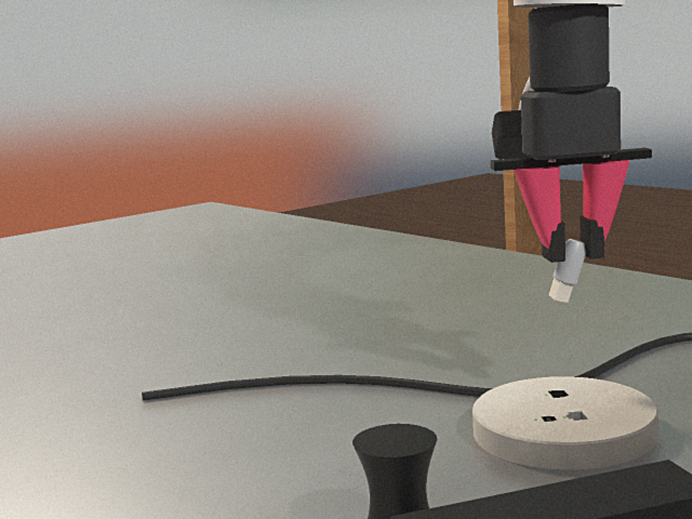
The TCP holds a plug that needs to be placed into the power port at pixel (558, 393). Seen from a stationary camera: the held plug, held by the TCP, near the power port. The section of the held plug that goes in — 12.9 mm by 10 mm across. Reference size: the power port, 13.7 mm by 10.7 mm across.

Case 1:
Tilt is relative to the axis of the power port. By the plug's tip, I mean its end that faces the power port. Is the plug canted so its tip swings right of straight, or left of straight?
Left
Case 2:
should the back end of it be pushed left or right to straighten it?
left
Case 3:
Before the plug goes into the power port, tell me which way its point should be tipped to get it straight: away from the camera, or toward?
Away
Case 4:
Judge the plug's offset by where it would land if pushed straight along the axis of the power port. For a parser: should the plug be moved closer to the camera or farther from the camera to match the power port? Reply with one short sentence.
It should be moved closer to the camera.
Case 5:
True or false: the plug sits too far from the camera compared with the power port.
True
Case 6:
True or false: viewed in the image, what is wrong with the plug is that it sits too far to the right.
True
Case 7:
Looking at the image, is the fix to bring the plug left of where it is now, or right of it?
The fix is to bring it left.
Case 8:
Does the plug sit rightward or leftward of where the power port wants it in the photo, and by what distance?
Rightward, 1.5 mm
